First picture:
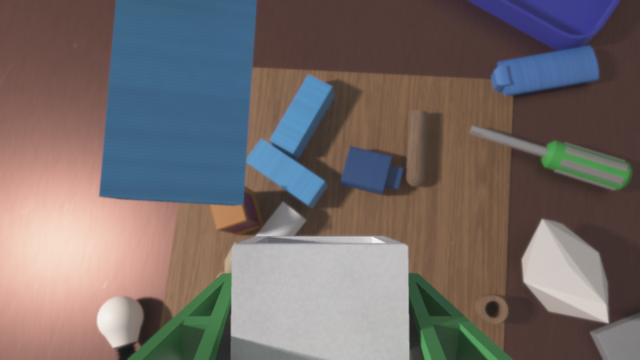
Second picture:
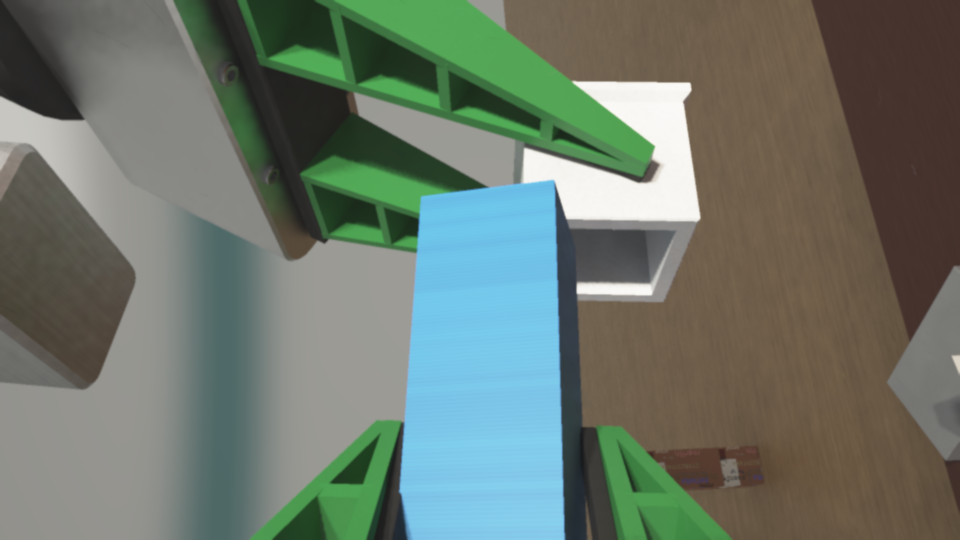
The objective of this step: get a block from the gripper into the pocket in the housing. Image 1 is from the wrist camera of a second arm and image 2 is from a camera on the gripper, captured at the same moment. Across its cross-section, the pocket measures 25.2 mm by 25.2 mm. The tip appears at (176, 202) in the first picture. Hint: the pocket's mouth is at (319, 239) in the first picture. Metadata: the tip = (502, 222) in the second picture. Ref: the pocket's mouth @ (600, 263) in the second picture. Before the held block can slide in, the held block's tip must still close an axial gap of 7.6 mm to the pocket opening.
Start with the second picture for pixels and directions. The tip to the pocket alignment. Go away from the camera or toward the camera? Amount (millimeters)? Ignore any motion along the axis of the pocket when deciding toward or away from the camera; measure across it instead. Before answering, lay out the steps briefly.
The second picture: tip at (502, 222), pocket at (600, 263)
The first picture: tip at (176, 202), pocket at (319, 239)
Let g be the gap along the axis, d the offset away from the second picture's camera, and s the offset to the right in the second picture
s ≈ -17.8 mm
In the second picture it looks -7.9 mm out along the axis: 0.86 g + 0.51 d + 0.04 s = -7.9
In the first picture it looks -25.2 mm across the axis (right is positive): 1.0 d - 0.09 s = -25.2
Solving: g = 7.5 mm, d = -26.8 mm
Final answer: Away, 26.8 mm

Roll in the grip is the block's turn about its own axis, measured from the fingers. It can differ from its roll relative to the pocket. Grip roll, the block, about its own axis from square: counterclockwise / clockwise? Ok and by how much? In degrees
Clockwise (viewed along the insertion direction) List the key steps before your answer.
Across its tip, its midline runs from (441, 229) to (565, 215)
Square in the fingers, that would run from (438, 222) to (566, 223)
So it's rolled about 14° counterclockwise
Final answer: Counterclockwise, 14°

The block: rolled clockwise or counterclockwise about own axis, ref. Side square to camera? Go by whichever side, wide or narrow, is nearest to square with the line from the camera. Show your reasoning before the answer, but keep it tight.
Across its tip, its midline runs from (441, 229) to (565, 215)
Square to the camera, that would run from (438, 222) to (566, 223)
So it's rolled about 14° counterclockwise
Final answer: Counterclockwise

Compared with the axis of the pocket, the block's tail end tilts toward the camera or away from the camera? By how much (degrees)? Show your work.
Tip at (502, 222)
30 mm back along its center line: (500, 395)
If it were straight, that would be at (499, 391)
The difference has a component of 4.1 px away from the camera
At about 2.52 px/mm, that's 4.1 / 2.52 = 1.6 mm
Its tail end leans asin(1.6 / 30) = 3° that way, so its tip points toward the camera
Final answer: Away, 3°

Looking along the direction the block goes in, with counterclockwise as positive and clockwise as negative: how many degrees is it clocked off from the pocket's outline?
14°

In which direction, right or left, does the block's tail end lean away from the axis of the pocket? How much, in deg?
0°

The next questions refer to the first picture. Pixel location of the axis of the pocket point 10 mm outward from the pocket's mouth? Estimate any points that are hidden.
(319, 193)

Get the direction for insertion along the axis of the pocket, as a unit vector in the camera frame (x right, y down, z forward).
[0.00, 1.00, -0.07]

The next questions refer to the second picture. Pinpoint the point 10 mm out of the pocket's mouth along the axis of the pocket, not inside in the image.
(603, 307)

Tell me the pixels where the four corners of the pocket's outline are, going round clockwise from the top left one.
(542, 227), (676, 230), (651, 295), (535, 292)

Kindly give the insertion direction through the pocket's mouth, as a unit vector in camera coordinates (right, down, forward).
[0.03, -0.86, 0.51]

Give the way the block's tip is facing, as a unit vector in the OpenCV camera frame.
[0.02, -0.89, 0.46]

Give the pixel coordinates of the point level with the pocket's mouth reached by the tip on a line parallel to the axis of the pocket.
(503, 186)

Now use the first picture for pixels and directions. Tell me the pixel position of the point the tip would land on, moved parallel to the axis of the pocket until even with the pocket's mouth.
(175, 245)

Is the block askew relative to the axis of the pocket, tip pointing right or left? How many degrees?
Left, 3°

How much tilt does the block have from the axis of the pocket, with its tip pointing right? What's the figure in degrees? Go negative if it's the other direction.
-3

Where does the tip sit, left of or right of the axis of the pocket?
Left

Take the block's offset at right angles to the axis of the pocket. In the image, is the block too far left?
Yes

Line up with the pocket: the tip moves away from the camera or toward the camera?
Away
